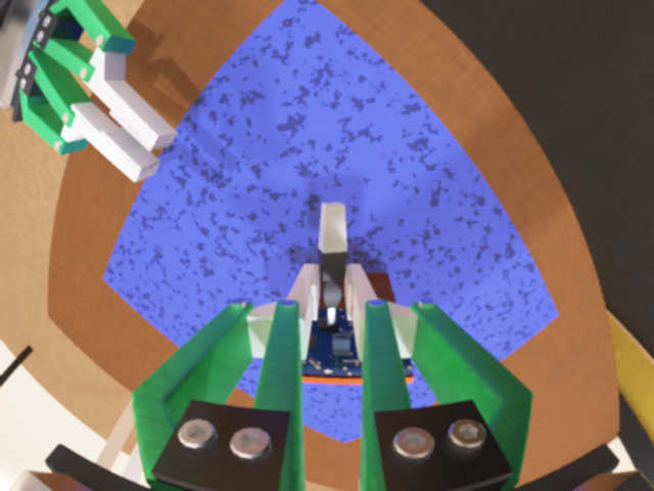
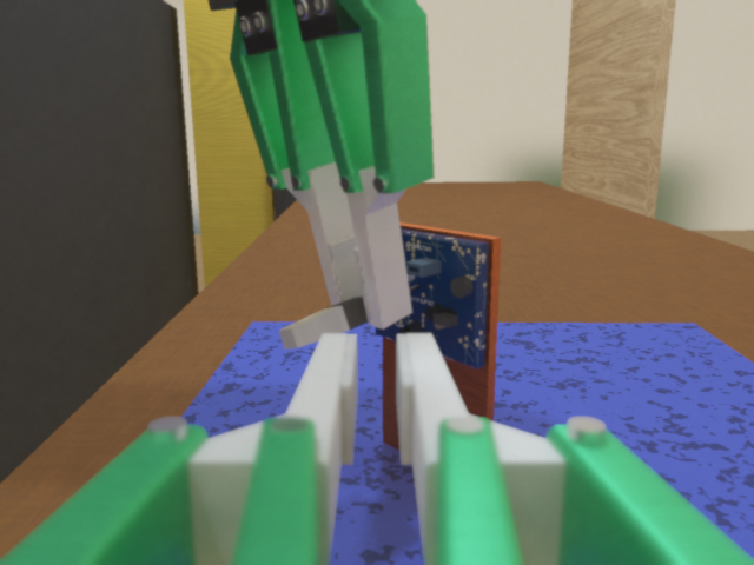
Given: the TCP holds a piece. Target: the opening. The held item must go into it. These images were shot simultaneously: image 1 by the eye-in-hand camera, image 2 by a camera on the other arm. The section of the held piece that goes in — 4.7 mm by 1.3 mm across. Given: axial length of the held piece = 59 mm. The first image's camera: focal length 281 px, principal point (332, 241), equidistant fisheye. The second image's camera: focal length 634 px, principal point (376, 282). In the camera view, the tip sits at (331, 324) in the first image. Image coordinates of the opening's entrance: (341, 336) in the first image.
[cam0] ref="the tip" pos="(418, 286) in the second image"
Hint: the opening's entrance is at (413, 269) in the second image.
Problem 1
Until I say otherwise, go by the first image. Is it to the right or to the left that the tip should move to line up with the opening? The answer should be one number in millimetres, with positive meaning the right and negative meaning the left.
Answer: 5.1
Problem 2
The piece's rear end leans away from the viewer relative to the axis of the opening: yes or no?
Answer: yes
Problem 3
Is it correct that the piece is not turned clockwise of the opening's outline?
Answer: Yes
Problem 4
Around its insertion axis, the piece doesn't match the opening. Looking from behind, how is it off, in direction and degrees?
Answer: Counter-clockwise by 18°
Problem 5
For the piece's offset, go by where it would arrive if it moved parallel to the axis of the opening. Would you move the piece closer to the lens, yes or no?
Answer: Yes
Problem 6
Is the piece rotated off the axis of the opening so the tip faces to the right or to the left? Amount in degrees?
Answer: 0°
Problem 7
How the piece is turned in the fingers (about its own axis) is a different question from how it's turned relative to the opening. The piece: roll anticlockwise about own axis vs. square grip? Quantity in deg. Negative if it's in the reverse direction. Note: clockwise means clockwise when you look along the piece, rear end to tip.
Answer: 16
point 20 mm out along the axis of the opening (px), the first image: (342, 303)
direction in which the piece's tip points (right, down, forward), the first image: [-0.02, 0.96, 0.29]
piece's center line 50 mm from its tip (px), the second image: (310, 329)
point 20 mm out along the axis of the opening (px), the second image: (374, 278)
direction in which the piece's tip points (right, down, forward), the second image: [0.74, -0.28, 0.62]
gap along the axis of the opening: 2.8 mm
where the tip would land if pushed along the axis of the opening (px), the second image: (423, 285)
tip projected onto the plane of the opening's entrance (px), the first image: (331, 329)
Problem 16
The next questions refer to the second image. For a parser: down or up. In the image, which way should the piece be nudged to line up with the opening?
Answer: up
